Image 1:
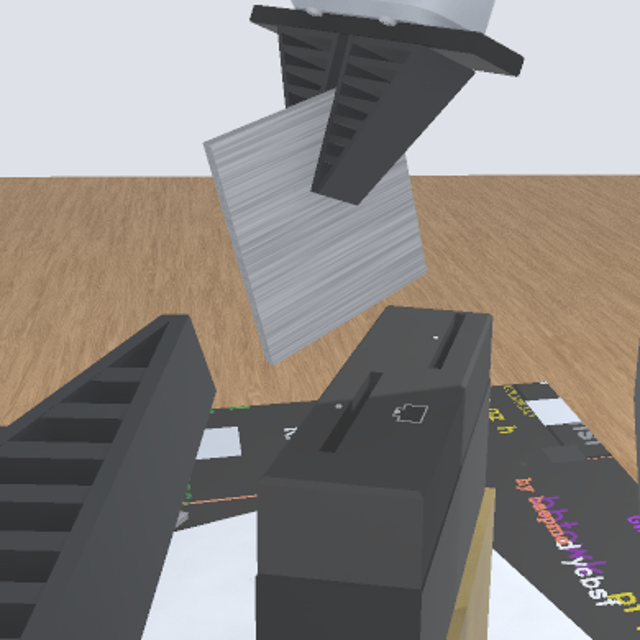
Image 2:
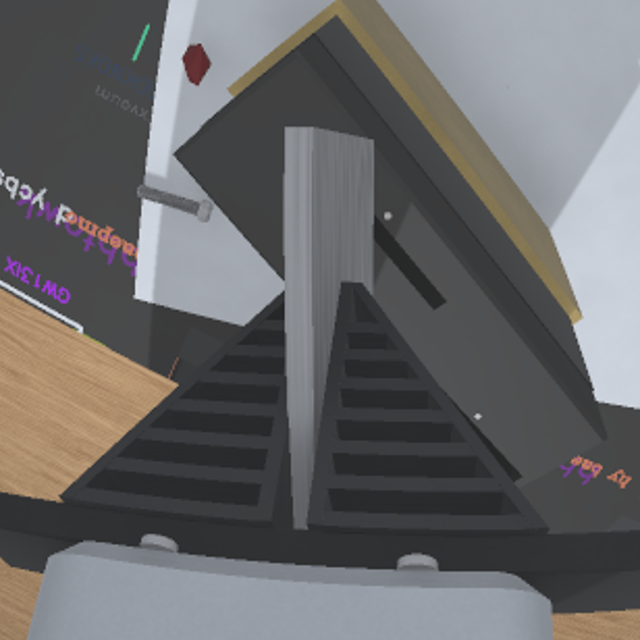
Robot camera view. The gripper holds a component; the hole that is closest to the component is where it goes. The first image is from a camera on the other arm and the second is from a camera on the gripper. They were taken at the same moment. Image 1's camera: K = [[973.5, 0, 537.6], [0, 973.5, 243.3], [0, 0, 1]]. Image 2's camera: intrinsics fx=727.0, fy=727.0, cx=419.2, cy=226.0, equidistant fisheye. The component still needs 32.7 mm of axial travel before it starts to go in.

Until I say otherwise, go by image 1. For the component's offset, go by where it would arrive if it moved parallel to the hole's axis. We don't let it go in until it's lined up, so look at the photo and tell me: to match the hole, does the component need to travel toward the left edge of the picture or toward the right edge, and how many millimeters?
Toward the right edge, 1 mm

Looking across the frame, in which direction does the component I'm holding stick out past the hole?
To the left.

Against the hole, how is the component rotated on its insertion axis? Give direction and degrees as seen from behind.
Clockwise 37°

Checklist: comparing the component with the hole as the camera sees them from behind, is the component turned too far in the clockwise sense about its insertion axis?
Yes

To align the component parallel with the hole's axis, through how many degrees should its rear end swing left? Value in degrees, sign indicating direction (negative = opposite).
-12

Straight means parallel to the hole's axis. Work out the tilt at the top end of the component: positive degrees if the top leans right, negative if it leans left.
-12°

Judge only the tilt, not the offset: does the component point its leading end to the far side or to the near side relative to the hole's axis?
Far side

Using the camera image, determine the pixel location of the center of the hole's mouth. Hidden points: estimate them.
(354, 408)

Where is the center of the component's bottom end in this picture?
(351, 314)

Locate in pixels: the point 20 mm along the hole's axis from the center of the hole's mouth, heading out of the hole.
(355, 351)

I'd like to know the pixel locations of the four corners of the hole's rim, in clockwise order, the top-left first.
(370, 371), (383, 372), (334, 452), (318, 451)

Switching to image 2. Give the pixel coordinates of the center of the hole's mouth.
(373, 225)

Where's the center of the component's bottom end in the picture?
(364, 272)

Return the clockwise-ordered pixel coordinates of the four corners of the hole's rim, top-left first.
(293, 143), (307, 133), (447, 301), (433, 310)

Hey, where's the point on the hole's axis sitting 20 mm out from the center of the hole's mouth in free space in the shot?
(367, 255)

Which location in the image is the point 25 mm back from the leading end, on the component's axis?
(348, 291)

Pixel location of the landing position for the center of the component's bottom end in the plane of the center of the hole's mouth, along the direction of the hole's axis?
(374, 221)

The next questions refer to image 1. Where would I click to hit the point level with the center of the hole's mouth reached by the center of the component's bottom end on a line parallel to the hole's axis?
(350, 409)
